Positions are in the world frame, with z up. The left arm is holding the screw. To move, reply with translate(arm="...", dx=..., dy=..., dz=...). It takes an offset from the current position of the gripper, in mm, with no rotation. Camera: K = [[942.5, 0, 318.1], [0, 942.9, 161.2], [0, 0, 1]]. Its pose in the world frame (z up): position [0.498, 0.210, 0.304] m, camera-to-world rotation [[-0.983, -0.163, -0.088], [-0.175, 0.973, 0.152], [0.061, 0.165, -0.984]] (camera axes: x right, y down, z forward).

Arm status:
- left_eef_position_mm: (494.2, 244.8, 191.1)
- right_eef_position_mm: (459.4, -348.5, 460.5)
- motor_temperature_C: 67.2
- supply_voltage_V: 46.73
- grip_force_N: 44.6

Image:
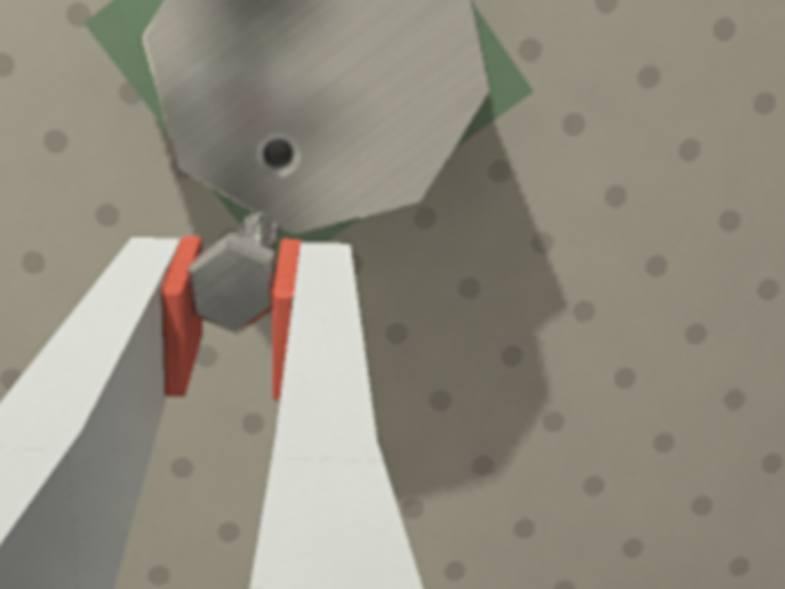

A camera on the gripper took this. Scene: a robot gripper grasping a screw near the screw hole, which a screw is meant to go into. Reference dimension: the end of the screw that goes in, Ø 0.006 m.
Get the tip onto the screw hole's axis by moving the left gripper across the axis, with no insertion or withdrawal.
translate(arm="left", dx=-4.1, dy=-0.8, dz=0.0)

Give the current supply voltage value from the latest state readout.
46.73 V
